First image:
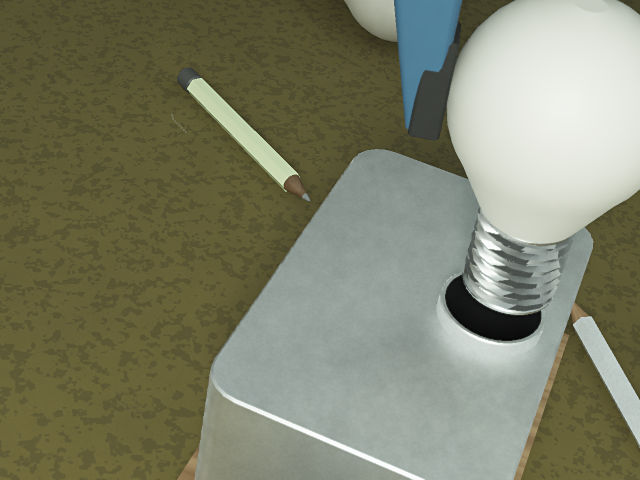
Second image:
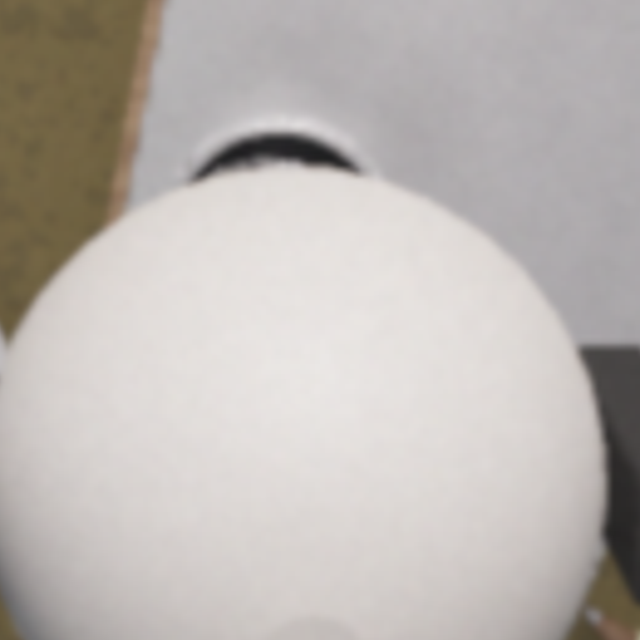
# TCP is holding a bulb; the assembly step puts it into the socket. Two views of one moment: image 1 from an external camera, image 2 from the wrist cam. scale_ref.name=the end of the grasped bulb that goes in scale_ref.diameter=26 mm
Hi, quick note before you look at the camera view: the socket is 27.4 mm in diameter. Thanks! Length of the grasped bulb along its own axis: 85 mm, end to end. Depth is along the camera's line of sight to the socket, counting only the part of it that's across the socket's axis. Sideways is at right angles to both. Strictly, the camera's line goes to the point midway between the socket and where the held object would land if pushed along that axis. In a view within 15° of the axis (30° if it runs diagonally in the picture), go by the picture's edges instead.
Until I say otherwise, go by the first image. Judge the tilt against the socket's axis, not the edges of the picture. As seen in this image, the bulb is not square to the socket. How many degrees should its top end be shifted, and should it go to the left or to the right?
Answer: 2.8 degrees, to the right

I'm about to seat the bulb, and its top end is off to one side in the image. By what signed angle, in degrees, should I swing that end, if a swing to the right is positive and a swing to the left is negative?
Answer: 2.8°

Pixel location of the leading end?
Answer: (507,284)

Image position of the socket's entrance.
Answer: (493,305)

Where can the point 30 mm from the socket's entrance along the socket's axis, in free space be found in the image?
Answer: (523,223)

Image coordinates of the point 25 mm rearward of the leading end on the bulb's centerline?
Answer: (528,213)

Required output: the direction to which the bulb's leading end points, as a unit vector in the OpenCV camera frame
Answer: [-0.11, 0.76, 0.64]

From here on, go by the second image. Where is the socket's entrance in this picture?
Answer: (278,232)

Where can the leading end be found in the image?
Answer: (264,253)

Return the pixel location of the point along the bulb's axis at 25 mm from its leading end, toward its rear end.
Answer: (273,329)

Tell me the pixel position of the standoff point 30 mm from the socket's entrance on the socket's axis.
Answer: (278,318)

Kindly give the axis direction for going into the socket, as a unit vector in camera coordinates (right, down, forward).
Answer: [0.02, -0.40, 0.92]

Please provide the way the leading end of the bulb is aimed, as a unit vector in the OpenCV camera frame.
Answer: [-0.03, -0.40, 0.91]

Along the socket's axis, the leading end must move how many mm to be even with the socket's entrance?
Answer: 8.5 mm

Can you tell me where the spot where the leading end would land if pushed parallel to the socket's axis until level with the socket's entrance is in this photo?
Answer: (264,231)

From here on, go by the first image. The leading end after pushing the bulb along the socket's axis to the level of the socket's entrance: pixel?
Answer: (499,307)

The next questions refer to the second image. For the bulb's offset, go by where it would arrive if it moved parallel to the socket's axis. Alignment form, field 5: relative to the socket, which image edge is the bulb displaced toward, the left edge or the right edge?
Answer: Left edge

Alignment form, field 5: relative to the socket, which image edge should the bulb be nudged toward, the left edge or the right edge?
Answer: Right edge
